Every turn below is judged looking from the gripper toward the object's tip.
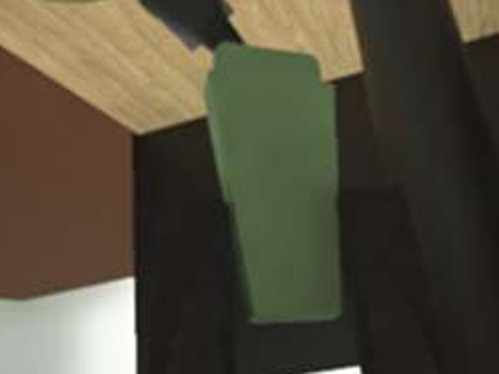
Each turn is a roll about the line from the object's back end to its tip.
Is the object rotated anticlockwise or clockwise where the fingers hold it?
clockwise
